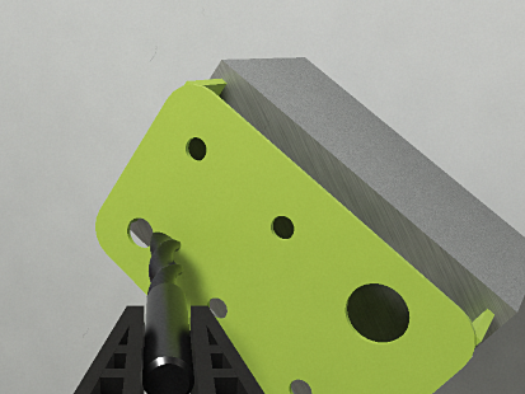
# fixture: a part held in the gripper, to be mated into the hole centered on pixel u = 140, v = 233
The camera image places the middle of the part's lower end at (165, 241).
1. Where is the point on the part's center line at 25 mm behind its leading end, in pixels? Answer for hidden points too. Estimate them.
(165, 261)

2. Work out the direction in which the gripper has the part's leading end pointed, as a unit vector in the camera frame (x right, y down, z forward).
[0.00, -0.29, 0.96]

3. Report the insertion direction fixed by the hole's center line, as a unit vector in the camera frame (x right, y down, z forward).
[0.53, -0.24, 0.81]

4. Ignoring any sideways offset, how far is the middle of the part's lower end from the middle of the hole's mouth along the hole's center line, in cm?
0.59 cm

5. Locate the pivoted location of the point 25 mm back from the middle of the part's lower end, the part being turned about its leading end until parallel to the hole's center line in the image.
(126, 257)

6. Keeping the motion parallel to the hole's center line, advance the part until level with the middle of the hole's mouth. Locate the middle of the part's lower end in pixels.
(173, 238)

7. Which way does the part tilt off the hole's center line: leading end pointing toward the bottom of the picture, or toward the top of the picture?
up

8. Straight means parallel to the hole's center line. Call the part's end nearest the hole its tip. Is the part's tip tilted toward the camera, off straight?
No.

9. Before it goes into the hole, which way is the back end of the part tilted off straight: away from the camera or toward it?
The back end is tilted 30° toward the camera.

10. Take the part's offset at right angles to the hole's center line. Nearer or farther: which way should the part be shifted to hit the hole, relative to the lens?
Farther

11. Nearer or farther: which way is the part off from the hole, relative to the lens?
Nearer

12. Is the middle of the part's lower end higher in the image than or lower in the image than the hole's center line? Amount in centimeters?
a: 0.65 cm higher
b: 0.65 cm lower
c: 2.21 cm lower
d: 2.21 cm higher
b

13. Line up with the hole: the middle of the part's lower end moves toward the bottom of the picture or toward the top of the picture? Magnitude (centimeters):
0.65 cm up

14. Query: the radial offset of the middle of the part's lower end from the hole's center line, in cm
1.53

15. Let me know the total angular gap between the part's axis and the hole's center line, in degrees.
32
